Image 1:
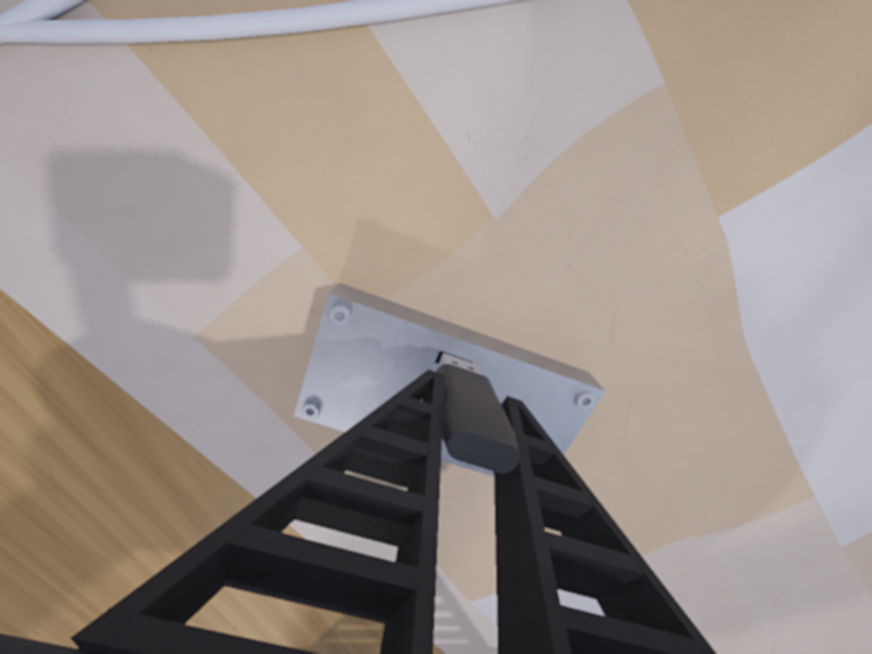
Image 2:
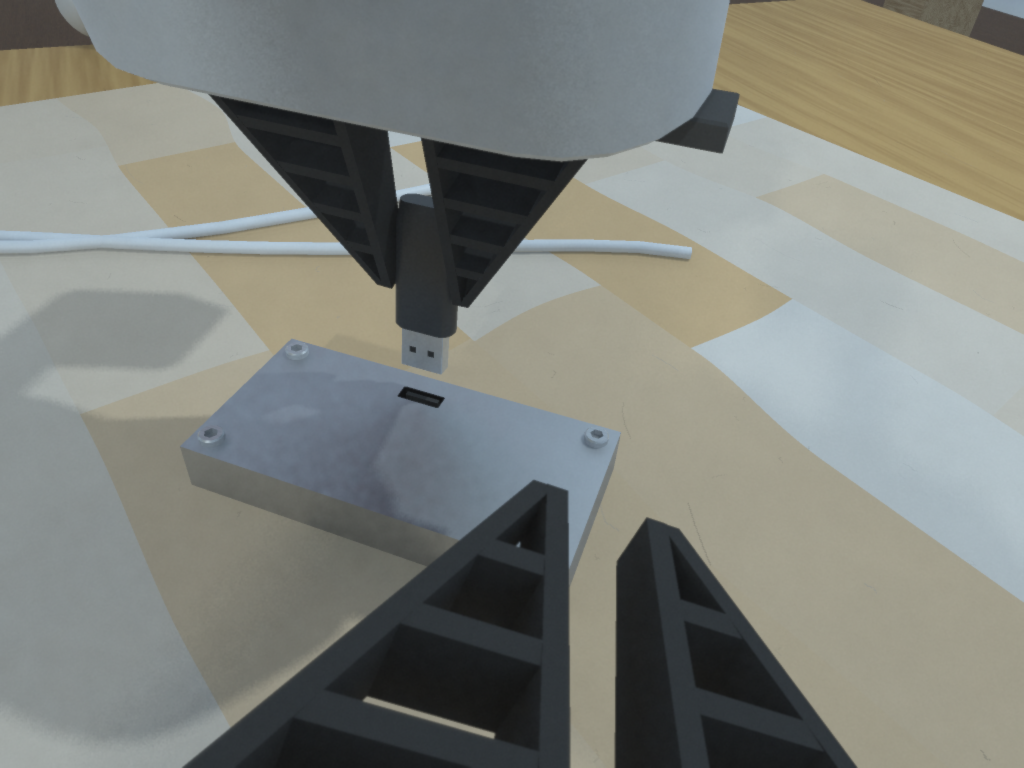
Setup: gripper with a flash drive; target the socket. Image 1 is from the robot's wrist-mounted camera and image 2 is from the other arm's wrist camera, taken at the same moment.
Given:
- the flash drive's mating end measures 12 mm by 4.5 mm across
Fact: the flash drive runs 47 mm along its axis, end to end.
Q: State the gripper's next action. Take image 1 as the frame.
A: Tilt the flash drive's back end 3° to the left and 6° further from the camera, pivoting on its tip. Shift the flash drive 1.3 mm to the left and 3.2 mm further from the camera. Then push it straight in.
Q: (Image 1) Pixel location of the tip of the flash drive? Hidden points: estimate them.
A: (458, 365)
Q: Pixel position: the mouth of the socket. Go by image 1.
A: (453, 362)
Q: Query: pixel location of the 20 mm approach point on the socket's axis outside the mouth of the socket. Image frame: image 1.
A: (457, 393)
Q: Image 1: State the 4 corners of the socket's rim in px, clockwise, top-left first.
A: (439, 350), (473, 362), (467, 374), (434, 362)
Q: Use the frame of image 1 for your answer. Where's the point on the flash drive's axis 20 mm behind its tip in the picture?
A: (466, 392)
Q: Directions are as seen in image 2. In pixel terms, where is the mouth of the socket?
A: (421, 397)
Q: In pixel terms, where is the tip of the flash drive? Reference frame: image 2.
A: (424, 365)
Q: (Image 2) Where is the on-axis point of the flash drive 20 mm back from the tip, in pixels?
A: (426, 300)
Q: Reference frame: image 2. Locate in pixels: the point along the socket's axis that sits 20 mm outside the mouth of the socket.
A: (419, 338)
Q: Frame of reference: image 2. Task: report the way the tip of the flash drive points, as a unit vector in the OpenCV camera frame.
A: [-0.09, 0.83, 0.55]
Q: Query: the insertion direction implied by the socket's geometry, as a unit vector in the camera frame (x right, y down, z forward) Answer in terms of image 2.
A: [-0.06, 0.77, 0.64]
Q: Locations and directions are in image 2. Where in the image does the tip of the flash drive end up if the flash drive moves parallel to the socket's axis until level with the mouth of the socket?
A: (425, 389)
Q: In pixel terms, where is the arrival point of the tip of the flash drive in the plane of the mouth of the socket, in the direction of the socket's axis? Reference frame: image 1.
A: (456, 353)
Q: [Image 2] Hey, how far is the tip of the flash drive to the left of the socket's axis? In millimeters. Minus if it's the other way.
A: -1.2
